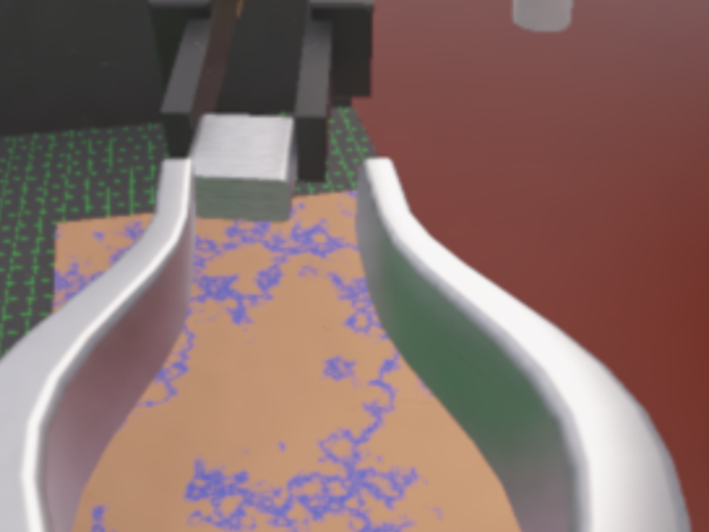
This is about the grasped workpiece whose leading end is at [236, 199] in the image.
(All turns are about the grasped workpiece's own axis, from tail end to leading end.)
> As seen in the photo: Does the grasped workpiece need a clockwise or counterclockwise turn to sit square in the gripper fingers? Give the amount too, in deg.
counterclockwise, 1°
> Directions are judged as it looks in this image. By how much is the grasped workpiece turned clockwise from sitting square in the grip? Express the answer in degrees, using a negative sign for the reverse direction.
1
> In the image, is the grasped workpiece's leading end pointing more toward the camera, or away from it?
toward
